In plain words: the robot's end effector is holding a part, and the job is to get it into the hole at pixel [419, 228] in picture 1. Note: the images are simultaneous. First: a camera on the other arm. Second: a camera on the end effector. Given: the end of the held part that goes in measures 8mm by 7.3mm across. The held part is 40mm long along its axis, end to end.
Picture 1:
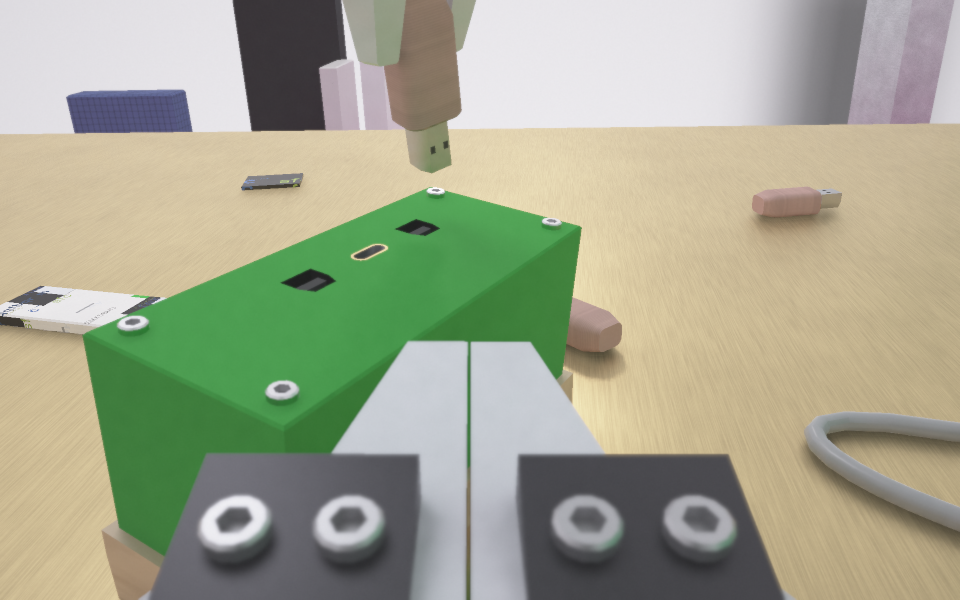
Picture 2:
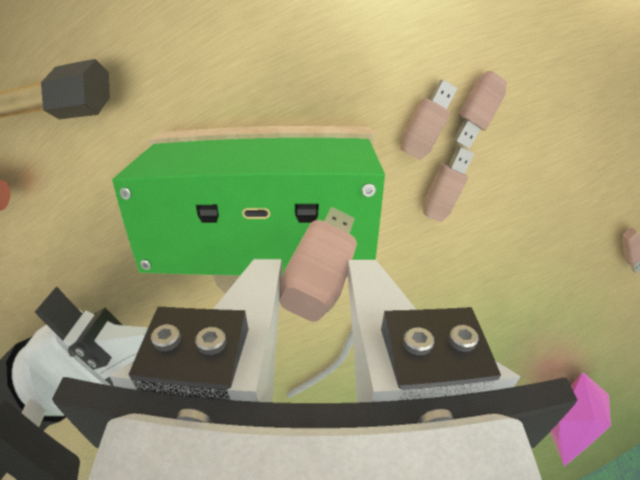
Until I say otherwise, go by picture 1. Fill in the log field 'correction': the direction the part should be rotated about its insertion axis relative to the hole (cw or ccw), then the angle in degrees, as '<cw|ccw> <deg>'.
ccw 22
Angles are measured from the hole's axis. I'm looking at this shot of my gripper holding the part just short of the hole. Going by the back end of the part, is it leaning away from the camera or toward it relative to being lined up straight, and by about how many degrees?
Toward the camera, 13°
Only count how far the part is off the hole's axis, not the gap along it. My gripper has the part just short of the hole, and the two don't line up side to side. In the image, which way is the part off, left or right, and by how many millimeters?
Right, 2.6 mm
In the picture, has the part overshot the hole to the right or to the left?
It has overshot to the right.
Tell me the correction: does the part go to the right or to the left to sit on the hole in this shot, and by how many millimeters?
To the left, 2.6 millimeters
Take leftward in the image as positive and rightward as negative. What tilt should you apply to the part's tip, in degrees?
8°
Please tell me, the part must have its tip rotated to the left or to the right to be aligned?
To the left.
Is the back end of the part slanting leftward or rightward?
It slants leftward.
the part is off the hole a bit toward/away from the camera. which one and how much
away, 10.7 mm
